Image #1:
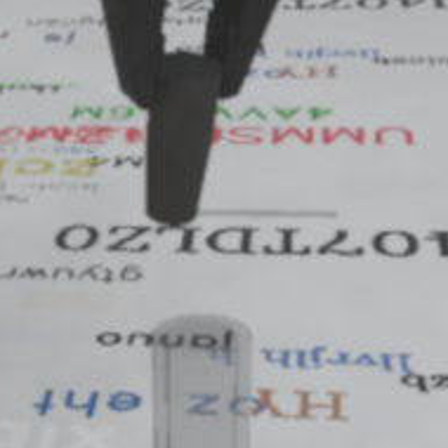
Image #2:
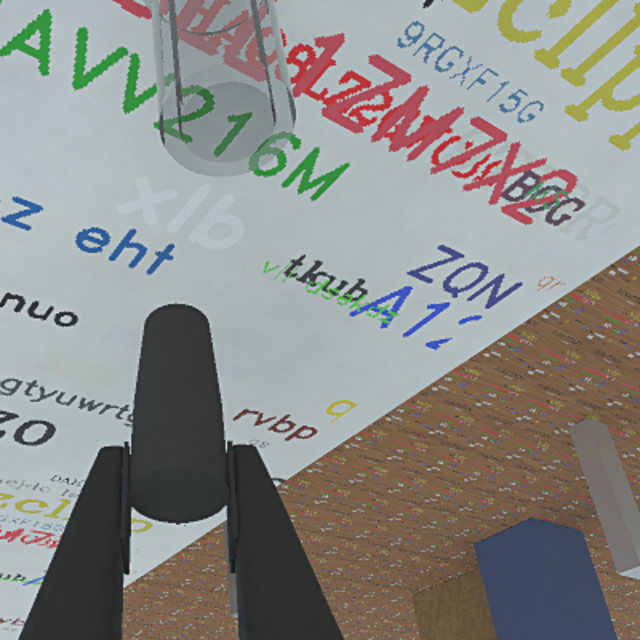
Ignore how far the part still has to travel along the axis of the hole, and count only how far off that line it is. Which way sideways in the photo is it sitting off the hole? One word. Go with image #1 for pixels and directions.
left
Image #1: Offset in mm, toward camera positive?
-29.7 mm
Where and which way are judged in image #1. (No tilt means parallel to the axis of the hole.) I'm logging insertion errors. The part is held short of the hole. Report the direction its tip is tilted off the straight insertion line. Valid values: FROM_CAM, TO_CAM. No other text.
FROM_CAM
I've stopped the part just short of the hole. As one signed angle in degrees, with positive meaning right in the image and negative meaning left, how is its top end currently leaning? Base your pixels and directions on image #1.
6°
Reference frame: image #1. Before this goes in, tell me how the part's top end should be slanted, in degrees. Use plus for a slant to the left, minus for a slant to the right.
+6°
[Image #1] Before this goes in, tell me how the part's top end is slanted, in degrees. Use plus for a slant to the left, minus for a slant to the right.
-6°
